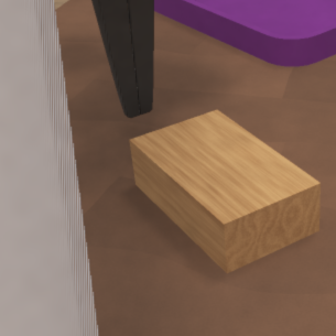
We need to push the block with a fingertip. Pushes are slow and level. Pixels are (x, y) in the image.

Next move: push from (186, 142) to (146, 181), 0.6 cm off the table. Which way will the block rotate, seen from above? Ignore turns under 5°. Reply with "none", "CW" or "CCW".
CCW
